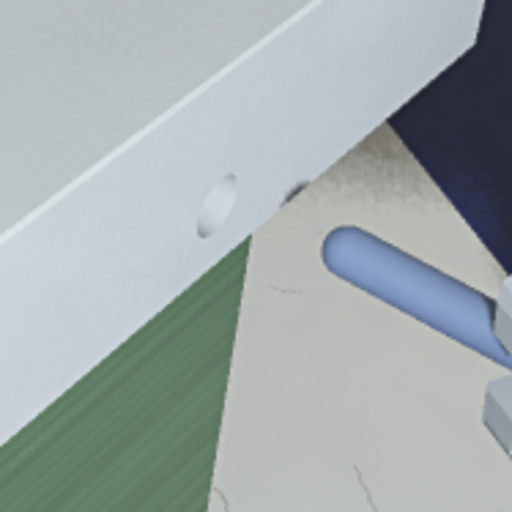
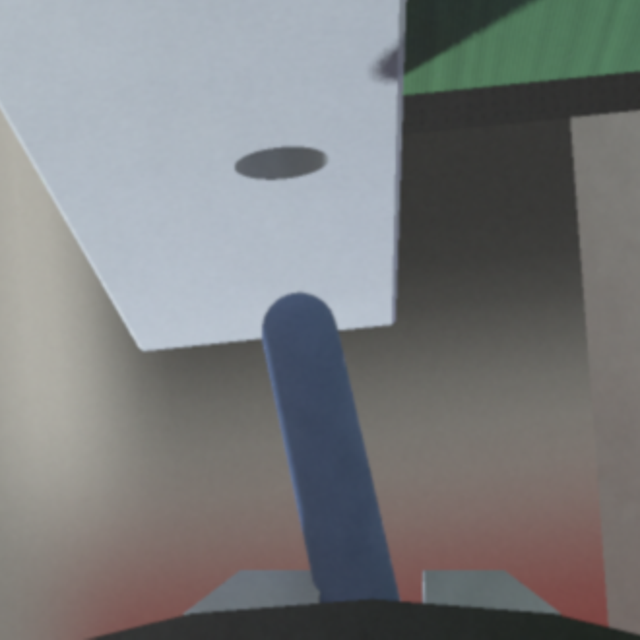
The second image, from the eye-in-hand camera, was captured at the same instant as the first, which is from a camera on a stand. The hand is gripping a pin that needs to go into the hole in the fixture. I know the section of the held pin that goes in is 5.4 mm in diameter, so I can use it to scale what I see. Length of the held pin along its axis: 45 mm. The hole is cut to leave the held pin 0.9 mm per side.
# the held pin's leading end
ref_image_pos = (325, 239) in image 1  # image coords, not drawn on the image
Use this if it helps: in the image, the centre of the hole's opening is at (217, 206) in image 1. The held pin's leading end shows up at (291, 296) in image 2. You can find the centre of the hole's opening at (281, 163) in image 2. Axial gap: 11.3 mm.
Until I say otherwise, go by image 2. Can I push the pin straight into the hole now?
Not yet. Tilt the pin's back end 7° to the left and 6° away from the viewer, pivoting on its tip. Move the pin 0.3 cm away from the viewer. Then push it straight in.
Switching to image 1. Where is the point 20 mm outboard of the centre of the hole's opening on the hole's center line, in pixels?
(384, 292)
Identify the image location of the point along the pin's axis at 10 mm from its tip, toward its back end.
(413, 286)
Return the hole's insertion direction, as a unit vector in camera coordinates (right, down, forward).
[-0.76, -0.42, 0.50]
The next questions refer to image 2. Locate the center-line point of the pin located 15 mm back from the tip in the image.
(336, 497)
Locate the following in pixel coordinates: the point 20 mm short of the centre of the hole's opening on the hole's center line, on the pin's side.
(305, 423)
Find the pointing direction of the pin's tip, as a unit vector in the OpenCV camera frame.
[-0.22, -0.86, 0.47]
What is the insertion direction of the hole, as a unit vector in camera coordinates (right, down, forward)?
[-0.11, -0.92, 0.38]
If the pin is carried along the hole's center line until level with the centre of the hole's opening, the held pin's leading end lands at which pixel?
(278, 150)
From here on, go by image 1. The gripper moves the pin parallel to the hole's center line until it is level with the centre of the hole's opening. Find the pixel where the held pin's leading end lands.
(233, 192)
